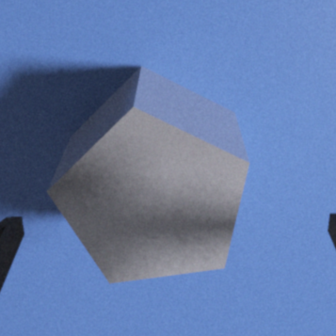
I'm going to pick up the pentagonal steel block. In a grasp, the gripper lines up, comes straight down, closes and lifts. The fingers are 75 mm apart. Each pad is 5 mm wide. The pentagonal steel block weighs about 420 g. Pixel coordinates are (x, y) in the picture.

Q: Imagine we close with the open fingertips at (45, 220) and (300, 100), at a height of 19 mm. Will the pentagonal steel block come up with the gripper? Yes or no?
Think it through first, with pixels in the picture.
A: Way in: clear.
The fingers overlap it by 16 mm from their tips.
Width at the pads: 45 mm
Once gripped, the pads press on it head-on.
Weight: about 420 g
Center of mass: (155, 174), 4 mm horizontally from the middle of where it's gripped
The pads can hold that.
Answer: Yes
